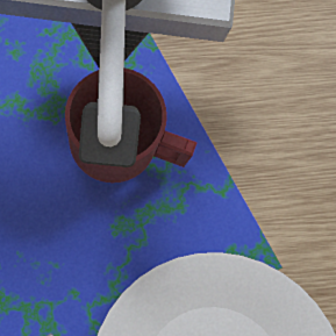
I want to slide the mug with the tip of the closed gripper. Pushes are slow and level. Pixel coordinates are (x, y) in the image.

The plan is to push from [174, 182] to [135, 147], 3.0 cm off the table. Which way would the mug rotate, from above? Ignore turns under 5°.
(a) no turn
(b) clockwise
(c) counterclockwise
a
